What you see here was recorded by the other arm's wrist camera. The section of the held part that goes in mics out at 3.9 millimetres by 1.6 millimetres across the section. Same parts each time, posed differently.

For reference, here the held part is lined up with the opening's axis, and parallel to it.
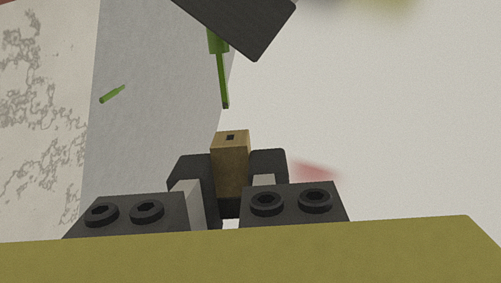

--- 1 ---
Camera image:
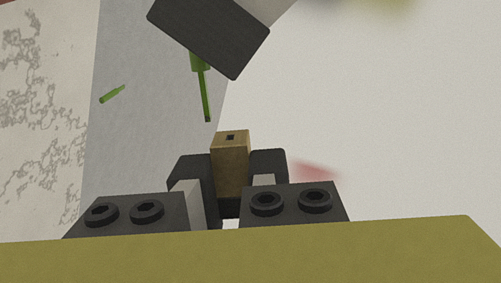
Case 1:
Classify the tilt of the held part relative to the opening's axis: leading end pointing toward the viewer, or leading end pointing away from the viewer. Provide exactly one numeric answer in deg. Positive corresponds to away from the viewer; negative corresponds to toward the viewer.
0

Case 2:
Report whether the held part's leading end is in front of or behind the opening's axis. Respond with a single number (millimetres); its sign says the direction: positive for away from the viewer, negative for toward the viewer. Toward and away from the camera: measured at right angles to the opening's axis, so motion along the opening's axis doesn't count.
5

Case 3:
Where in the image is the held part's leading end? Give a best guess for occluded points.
(208, 120)

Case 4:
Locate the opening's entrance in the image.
(230, 137)

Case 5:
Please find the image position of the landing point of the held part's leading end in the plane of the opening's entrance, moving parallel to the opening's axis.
(210, 133)

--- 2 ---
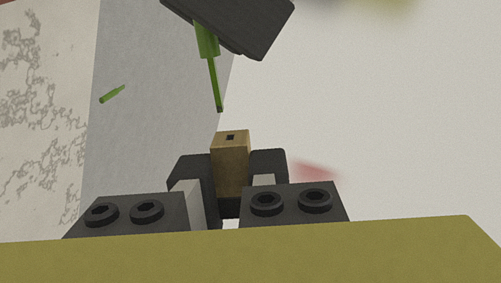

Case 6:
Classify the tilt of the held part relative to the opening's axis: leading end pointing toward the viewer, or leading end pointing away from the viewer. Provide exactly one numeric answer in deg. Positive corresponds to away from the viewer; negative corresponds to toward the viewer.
0

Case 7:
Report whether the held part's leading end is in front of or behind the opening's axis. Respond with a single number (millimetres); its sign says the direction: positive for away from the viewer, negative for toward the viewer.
0

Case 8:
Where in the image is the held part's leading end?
(220, 110)

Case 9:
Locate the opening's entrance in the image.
(230, 137)

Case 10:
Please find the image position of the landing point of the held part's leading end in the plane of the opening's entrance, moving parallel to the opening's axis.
(224, 138)
